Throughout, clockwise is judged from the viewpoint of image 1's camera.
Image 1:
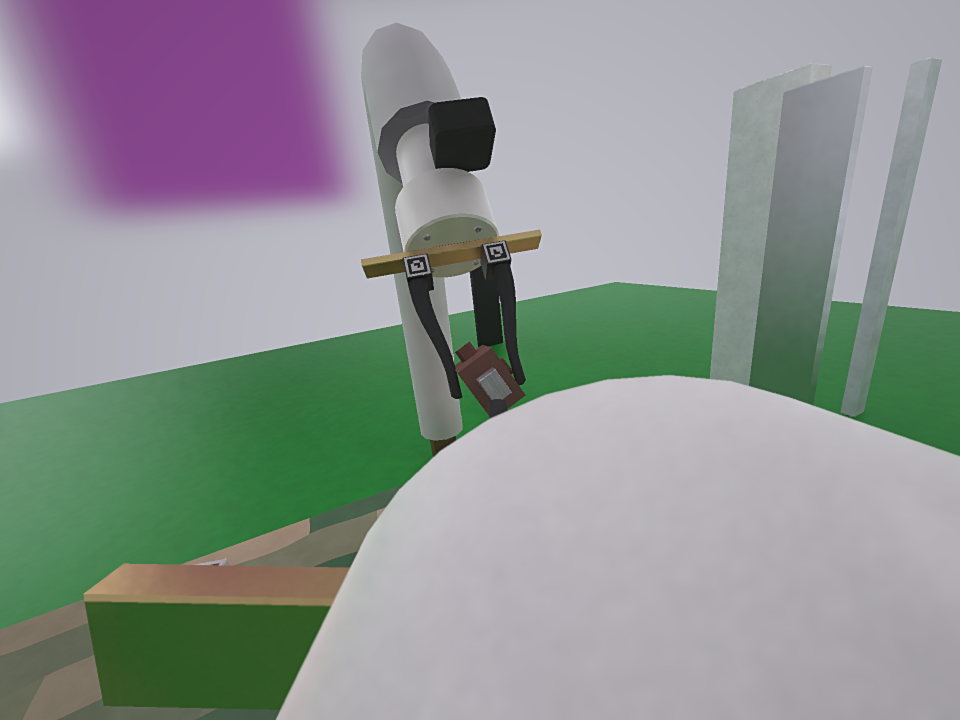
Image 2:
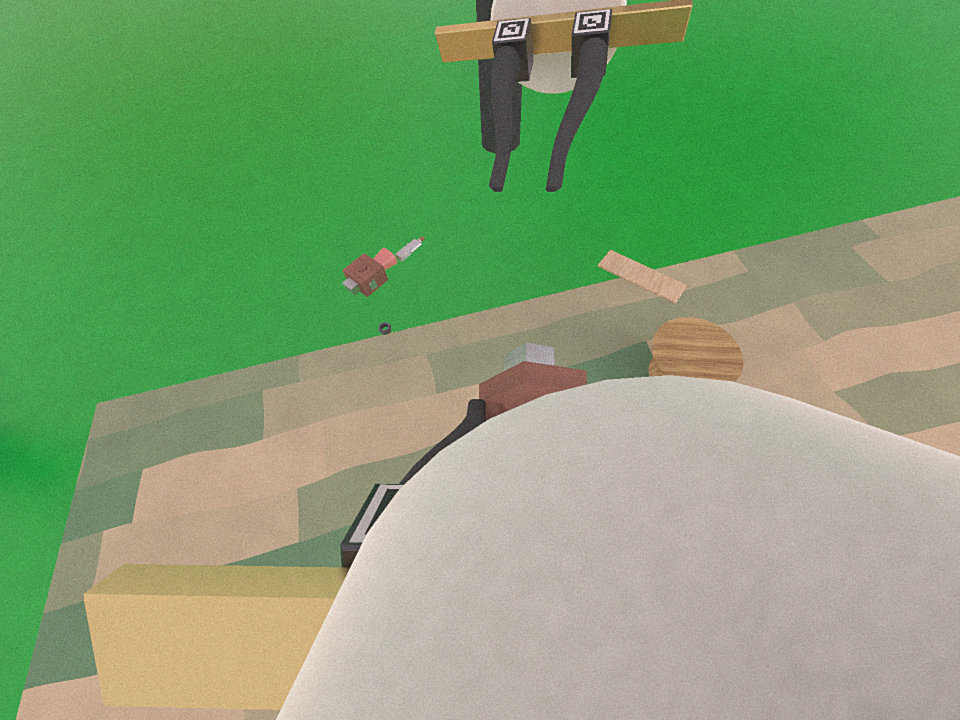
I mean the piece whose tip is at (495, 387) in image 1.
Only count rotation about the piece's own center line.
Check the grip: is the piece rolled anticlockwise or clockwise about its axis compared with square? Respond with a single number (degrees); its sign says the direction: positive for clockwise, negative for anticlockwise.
-25
